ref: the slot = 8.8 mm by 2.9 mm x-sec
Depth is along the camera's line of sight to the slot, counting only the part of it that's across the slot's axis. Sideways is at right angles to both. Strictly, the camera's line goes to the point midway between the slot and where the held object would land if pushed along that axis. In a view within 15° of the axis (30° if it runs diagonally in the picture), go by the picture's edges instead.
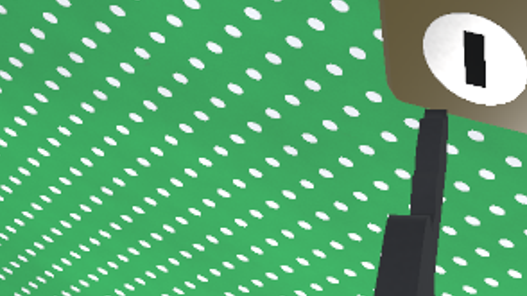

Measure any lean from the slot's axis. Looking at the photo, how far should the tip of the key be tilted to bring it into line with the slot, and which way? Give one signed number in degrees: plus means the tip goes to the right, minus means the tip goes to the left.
16°

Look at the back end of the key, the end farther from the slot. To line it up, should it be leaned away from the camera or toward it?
Away

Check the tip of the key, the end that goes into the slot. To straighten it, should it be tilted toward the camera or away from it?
Toward the camera
